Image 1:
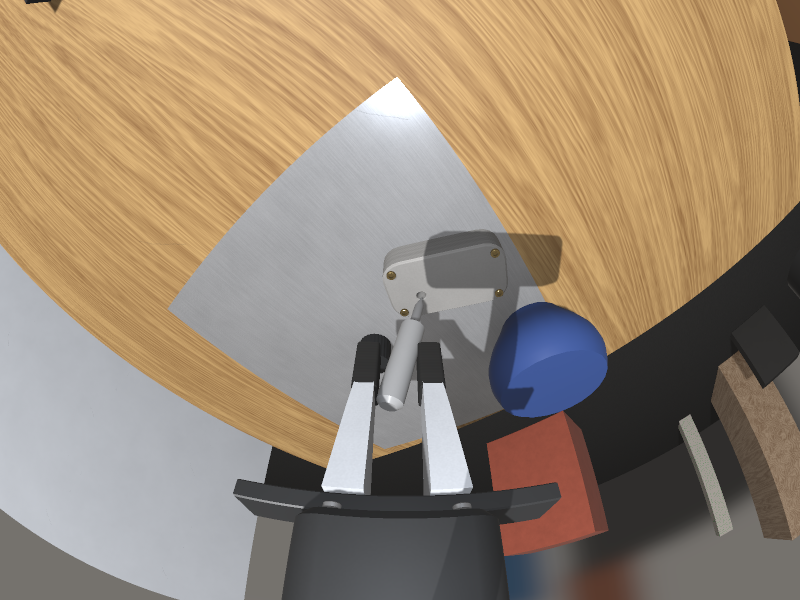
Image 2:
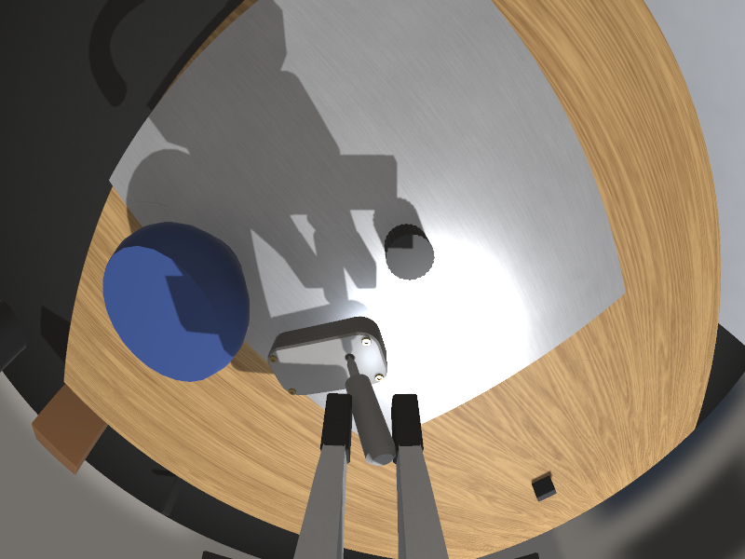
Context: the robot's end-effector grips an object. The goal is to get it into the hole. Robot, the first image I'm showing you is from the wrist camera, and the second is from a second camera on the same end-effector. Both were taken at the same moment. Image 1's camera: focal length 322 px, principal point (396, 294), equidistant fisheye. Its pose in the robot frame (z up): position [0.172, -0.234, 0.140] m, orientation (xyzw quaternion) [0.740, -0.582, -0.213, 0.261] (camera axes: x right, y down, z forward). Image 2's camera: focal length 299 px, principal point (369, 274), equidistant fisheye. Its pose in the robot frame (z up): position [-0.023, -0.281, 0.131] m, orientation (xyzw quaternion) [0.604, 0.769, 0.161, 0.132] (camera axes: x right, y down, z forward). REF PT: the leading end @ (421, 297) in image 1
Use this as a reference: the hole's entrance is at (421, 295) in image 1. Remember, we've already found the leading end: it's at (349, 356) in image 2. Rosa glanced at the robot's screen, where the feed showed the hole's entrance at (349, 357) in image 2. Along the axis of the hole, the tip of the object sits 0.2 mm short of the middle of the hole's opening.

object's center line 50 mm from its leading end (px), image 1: (396, 380)
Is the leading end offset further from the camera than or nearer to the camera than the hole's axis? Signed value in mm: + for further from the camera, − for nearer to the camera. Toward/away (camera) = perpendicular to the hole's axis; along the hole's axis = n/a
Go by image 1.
1.0
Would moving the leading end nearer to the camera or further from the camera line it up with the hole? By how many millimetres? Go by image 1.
nearer, 1.0 mm
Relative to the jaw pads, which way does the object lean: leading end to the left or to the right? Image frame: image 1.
right
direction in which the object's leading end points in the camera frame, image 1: [0.25, -0.65, 0.71]
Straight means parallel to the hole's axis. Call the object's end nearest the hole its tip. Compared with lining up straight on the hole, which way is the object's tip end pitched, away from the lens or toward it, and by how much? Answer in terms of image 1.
Toward the lens, 2°
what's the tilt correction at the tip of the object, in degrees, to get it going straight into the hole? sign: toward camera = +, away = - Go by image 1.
-2°
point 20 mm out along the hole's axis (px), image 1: (423, 323)
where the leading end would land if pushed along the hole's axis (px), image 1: (421, 297)
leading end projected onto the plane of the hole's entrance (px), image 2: (349, 356)
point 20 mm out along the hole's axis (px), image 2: (346, 386)
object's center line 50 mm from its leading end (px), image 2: (373, 433)
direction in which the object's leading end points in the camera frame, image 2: [-0.23, -0.35, 0.91]
